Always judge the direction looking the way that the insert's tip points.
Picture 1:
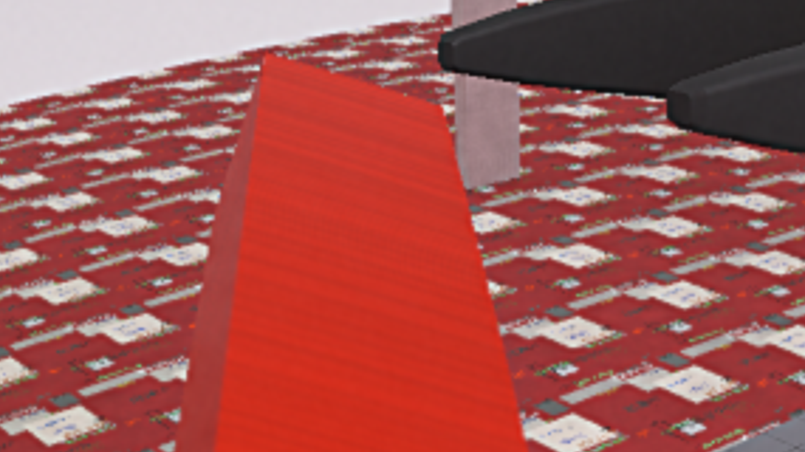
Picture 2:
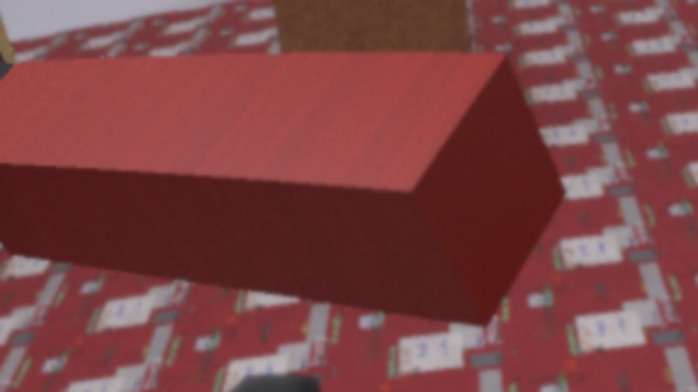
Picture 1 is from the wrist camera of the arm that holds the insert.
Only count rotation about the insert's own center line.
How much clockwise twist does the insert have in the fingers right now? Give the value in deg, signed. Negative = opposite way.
18.1
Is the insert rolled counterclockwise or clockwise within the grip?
clockwise
